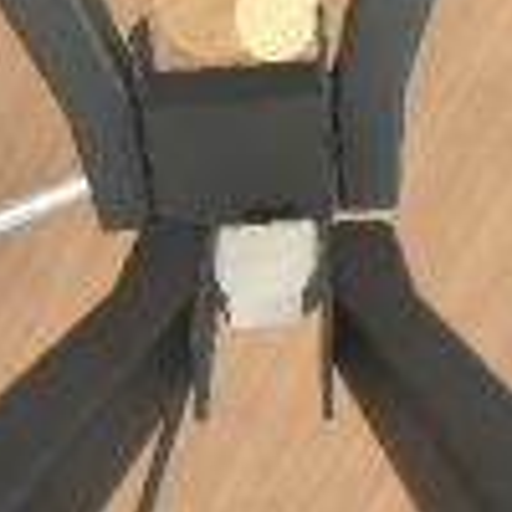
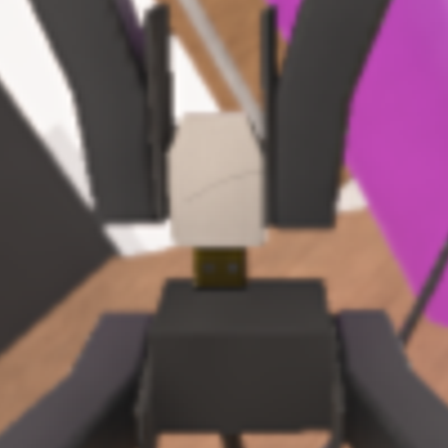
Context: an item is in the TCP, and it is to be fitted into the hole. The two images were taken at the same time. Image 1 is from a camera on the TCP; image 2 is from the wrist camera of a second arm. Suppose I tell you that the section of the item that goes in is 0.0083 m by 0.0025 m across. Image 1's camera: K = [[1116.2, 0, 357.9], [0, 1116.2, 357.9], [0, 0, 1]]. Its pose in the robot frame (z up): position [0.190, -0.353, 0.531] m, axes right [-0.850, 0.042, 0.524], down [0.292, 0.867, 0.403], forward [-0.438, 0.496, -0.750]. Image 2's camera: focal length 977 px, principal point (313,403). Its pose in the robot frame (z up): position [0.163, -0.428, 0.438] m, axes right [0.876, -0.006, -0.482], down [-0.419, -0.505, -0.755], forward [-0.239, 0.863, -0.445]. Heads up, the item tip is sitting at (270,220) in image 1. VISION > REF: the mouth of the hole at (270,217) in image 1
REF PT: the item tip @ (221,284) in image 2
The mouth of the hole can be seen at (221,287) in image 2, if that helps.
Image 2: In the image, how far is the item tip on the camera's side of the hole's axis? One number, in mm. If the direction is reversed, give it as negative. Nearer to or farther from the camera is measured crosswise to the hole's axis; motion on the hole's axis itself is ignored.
0
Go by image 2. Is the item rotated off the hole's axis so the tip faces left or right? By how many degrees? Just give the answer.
0°
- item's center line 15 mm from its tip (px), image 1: (267,270)
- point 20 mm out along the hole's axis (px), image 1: (266,285)
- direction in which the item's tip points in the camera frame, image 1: [-0.04, -0.56, 0.83]
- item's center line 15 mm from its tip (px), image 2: (218,187)
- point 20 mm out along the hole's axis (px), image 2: (216,156)
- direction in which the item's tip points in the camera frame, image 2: [-0.01, 0.90, 0.43]
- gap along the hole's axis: 0 mm
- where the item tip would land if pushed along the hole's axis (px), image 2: (221,287)
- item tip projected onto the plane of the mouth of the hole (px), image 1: (270,219)
